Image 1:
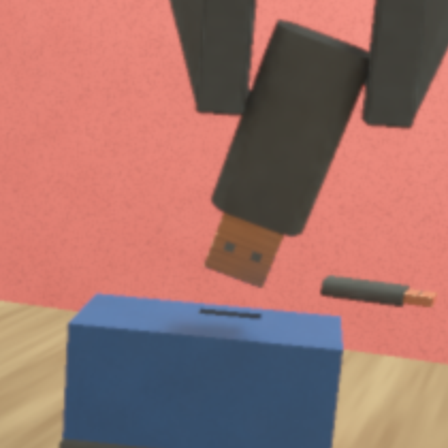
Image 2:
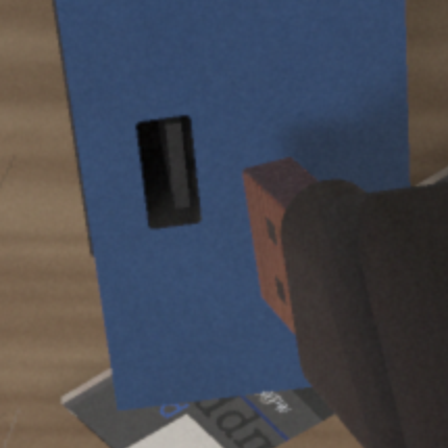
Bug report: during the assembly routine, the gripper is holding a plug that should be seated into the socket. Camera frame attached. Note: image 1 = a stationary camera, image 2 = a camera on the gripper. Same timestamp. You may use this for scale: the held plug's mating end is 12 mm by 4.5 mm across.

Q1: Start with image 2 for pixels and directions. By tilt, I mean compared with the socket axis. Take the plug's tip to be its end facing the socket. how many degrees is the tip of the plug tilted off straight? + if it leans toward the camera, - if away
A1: -14.7°
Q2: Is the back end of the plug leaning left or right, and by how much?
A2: Right, 14.0°
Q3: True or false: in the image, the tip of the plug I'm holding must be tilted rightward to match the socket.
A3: True
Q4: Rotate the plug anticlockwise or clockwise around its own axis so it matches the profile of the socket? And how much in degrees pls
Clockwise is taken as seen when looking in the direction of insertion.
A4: 0.0 degrees
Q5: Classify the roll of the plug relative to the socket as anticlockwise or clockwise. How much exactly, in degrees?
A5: 0.0 degrees
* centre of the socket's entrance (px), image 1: (230, 313)
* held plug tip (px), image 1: (234, 274)
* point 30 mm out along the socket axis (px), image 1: (243, 160)
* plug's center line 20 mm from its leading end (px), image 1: (271, 178)
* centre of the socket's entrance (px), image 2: (169, 173)
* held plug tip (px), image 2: (276, 227)
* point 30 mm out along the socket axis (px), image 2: (223, 427)
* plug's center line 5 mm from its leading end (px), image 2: (299, 250)
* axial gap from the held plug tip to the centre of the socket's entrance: 9.4 mm
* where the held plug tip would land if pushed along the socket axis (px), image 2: (256, 157)
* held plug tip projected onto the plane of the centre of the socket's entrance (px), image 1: (229, 322)
